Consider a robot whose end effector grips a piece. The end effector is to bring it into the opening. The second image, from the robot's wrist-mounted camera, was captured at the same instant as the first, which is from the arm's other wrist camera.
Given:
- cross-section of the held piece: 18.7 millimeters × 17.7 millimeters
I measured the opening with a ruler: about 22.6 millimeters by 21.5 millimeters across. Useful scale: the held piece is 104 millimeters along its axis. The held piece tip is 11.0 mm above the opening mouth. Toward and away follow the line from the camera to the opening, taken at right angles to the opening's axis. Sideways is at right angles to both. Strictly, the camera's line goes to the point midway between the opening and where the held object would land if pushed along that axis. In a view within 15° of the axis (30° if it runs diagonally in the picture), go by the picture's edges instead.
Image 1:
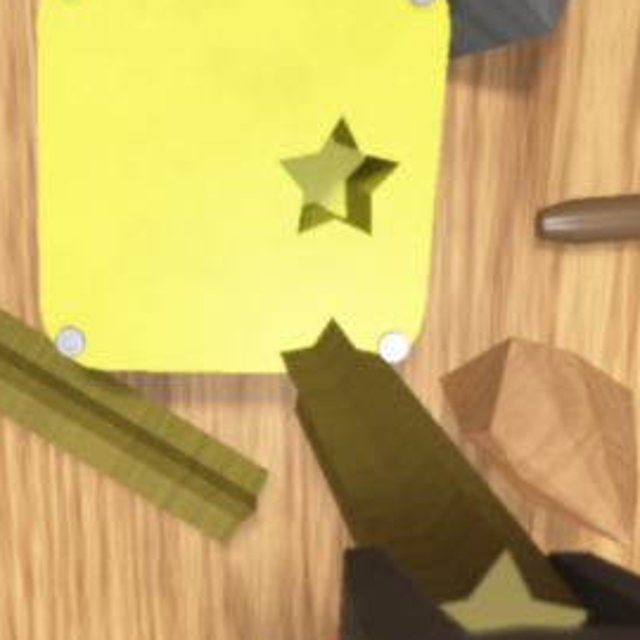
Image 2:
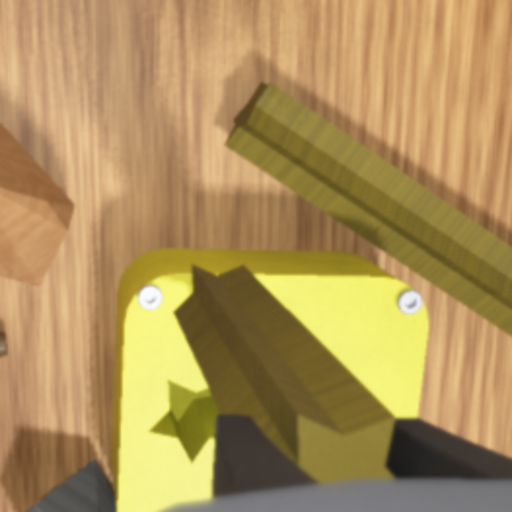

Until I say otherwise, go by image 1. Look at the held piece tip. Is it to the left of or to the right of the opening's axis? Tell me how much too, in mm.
left, 2.0 mm
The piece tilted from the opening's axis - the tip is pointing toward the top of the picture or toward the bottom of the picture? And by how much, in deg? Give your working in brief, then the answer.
Tip at [328, 369]
50 mm back along its center line: [385, 461]
If it were straight, that would be at [382, 453]
The difference has a component of 7.9 px toward the bottom of the picture
At about 6.8 px/mm, that's 7.9 / 6.8 = 1.2 mm
Its back end leans asin(1.2 / 50) = 1° that way, so its tip points toward the top of the picture
Answer: up, 1°
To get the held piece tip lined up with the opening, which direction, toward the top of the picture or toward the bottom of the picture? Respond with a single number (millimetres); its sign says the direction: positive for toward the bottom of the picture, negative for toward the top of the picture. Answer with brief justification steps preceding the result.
Tip at [328, 369], opening at [338, 182]
Gap along the axis ≈ 11.0 mm
Pushed straight in, it lands at [319, 355]
Its miss has a component of 172.7 px toward the bottom of the picture
Scale that way ≈ 5.45 px/mm
Offset = 172.7 / 5.45 = 31.7 mm
Answer: -31.7
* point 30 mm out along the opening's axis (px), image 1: [368, 199]
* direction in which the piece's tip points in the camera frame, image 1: [-0.03, -0.34, 0.94]
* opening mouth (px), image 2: [194, 418]
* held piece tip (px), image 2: [215, 299]
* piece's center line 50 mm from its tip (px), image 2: [257, 359]
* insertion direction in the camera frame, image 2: [-0.01, -0.28, 0.96]
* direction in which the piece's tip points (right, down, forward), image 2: [0.00, -0.26, 0.97]
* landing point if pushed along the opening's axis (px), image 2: [208, 288]
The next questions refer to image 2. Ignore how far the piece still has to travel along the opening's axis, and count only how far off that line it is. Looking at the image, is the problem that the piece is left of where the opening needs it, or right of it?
It's right of it.
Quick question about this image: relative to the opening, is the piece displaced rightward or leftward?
It's displaced rightward.
